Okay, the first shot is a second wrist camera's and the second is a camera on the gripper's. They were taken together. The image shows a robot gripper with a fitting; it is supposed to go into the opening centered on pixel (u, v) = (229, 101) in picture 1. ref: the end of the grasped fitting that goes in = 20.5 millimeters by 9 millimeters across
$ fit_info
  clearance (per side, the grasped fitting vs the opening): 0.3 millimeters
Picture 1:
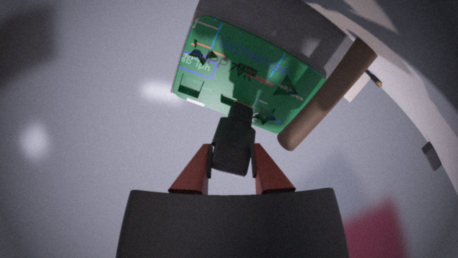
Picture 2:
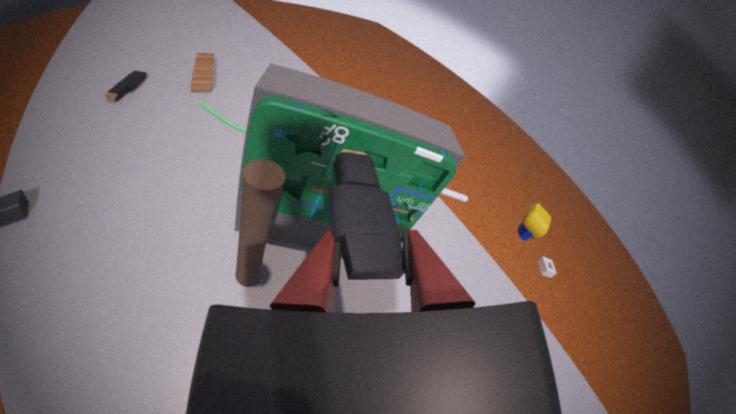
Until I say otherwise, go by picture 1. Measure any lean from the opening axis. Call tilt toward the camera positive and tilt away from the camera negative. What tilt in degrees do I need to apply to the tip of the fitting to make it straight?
+3°
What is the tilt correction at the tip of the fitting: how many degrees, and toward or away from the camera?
3° toward the camera
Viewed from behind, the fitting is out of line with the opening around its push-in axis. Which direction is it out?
Counterclockwise
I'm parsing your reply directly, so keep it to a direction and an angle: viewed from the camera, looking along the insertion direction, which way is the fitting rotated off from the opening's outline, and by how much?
counterclockwise 4°
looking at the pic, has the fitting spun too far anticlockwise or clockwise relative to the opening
anticlockwise
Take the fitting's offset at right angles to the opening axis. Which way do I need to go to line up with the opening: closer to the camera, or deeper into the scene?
Closer to the camera.
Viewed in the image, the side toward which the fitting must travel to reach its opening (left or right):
Left
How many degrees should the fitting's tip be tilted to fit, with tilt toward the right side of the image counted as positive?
-7°
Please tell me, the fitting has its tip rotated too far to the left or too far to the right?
Too far to the right.
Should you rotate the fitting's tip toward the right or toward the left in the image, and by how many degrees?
Toward the left, 7°
